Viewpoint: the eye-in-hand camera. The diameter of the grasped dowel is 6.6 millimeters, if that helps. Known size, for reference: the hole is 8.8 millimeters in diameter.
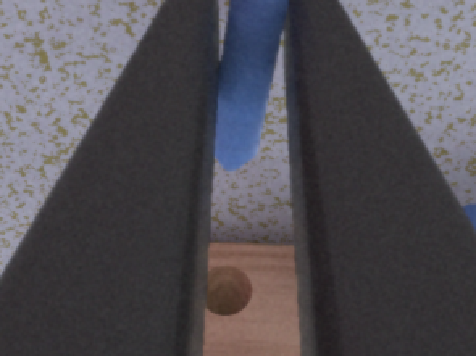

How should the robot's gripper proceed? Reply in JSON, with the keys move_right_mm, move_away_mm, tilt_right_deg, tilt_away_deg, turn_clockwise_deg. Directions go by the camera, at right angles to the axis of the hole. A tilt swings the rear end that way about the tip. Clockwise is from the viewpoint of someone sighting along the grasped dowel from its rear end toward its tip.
{"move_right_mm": -0.1, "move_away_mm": 1.2, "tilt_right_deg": -6, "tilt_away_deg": 0, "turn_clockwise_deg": 0}
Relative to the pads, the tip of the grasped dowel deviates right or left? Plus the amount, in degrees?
left, 8°
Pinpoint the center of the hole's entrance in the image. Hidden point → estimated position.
x=225, y=289
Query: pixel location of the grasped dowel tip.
x=230, y=164
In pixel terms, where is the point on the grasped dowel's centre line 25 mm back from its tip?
x=255, y=18
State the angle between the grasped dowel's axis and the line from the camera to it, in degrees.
41°
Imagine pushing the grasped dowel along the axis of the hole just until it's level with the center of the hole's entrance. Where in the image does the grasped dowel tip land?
x=225, y=296
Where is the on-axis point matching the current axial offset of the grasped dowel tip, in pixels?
x=229, y=157
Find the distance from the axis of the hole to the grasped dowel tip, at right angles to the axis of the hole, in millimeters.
1.2 mm
